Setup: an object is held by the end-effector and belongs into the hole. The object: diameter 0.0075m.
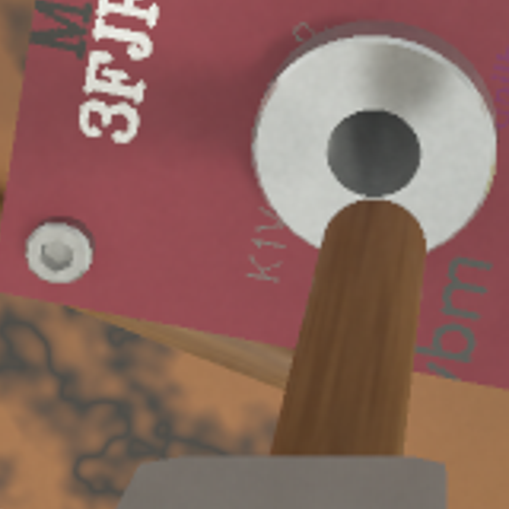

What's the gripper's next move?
Move the object 1.4 mm left. Then push it straight in.
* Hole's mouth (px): [373, 153]
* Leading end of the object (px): [374, 246]
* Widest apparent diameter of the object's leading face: 104 px
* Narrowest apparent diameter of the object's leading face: 94 px
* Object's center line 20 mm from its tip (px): [343, 417]
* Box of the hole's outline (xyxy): [326, 109, 421, 196]
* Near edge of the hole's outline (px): [382, 110]
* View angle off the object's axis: 29.4°
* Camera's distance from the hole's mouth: 12.9 cm
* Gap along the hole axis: 15.0 mm
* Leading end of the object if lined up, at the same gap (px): [355, 246]
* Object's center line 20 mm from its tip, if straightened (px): [343, 417]
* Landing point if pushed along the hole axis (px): [390, 153]
